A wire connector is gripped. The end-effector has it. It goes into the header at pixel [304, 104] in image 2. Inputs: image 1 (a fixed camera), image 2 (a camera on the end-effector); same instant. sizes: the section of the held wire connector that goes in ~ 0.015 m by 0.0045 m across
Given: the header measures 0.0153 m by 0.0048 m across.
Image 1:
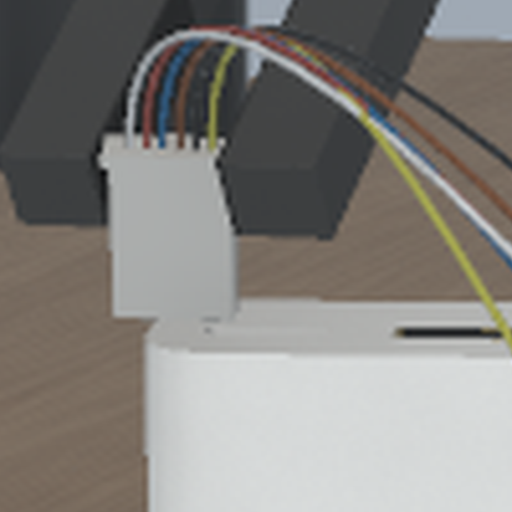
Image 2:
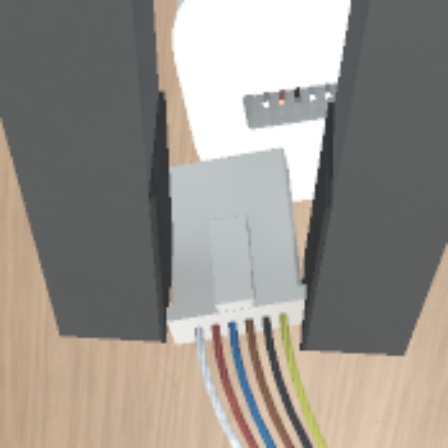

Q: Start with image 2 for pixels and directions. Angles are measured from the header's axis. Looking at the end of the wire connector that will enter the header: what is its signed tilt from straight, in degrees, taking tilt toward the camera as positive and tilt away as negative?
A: 19°
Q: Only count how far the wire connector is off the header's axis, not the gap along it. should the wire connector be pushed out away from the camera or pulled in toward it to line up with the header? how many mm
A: pulled in toward the camera, 7.6 mm
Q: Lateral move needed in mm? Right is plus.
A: 9.4 mm
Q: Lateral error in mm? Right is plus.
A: -9.4 mm
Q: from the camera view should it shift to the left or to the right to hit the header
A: to the right
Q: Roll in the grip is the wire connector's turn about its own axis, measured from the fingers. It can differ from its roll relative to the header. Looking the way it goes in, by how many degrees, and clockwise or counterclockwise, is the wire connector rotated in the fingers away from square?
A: It's rotated 13° counterclockwise away from square.
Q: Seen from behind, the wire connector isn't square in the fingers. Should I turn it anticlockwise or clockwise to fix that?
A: clockwise
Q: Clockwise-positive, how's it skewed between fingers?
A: -13°
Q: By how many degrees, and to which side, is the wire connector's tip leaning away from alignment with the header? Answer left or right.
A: 6 degrees, left
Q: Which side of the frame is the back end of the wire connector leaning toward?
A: Right
